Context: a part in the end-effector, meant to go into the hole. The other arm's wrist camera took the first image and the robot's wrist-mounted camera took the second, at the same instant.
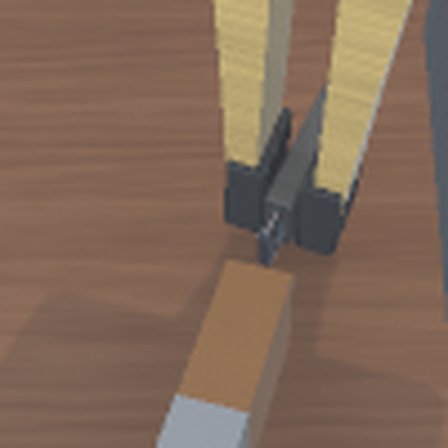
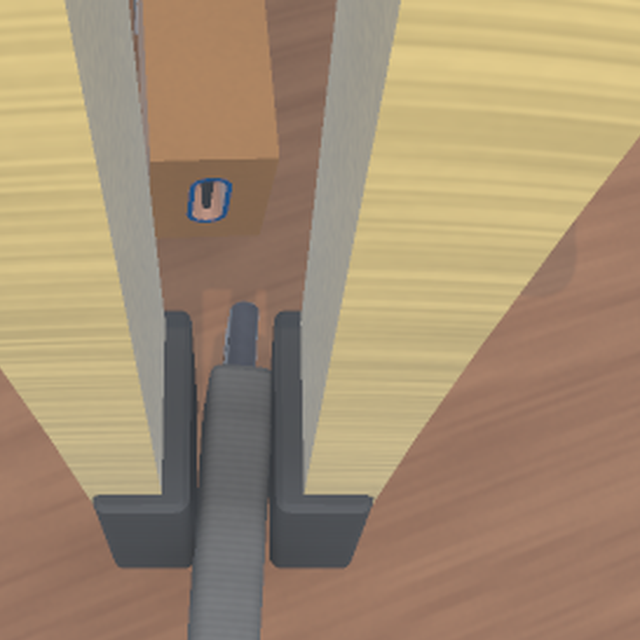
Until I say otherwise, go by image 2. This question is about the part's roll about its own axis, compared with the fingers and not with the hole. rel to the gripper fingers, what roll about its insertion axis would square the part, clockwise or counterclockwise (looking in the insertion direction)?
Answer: counterclockwise

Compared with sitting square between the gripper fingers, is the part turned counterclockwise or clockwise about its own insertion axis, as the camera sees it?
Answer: Clockwise

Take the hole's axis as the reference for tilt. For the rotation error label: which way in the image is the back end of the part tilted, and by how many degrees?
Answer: Left, 7°

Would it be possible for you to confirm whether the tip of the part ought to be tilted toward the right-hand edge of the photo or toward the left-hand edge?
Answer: It ought to be tilted toward the left-hand edge.

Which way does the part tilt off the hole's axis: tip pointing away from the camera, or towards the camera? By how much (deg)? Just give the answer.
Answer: 8 degrees away

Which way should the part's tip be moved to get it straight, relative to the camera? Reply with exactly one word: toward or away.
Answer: toward

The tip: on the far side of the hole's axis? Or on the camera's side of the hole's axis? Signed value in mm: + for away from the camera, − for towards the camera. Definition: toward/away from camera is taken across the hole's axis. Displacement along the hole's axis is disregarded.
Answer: 1

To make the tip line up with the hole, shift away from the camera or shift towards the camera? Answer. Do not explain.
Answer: Towards
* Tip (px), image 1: (262, 252)
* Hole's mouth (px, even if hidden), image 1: (259, 301)
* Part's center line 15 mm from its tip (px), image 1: (293, 191)
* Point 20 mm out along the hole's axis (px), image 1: (286, 220)
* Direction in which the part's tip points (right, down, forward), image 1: [-0.45, 0.65, -0.61]
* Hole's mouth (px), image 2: (209, 200)
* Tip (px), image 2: (241, 321)
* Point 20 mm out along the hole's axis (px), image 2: (222, 404)
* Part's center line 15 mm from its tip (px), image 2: (232, 475)
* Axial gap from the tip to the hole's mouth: 12 mm
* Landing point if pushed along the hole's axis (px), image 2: (233, 204)
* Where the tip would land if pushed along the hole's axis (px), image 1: (245, 301)

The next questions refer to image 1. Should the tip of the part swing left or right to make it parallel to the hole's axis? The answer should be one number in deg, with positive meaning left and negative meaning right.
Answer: -6

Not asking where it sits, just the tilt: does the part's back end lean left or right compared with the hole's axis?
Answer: Right

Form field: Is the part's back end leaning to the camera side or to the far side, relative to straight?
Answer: The back end leans 9° to the camera side.

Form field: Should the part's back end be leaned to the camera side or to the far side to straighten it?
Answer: The back end should be leaned 9° to the far side.
